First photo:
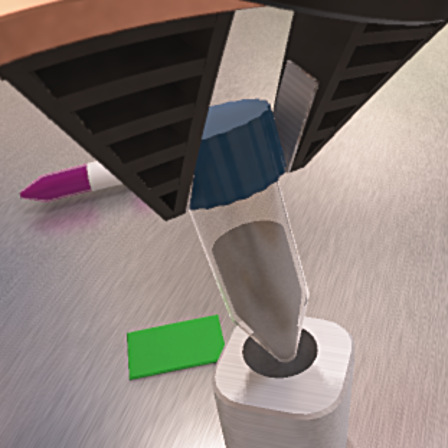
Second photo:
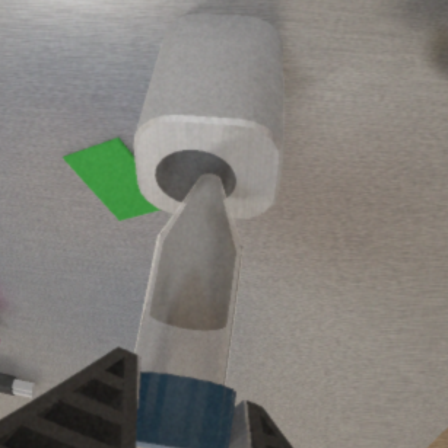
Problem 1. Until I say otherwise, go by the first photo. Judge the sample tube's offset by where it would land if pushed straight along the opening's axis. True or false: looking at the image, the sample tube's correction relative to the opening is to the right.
False
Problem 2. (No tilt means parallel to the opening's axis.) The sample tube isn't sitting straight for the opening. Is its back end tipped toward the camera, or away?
Away
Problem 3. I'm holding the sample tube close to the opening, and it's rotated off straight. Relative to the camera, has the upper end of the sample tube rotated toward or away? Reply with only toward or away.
away
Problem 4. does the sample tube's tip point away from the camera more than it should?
no
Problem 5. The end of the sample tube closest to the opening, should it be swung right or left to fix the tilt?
It should be swung left.
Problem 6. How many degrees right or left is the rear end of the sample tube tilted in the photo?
12° left.
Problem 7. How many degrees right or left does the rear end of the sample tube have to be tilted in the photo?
12° right.
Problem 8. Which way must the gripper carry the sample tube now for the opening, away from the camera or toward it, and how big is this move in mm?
Away from the camera, 5 mm.
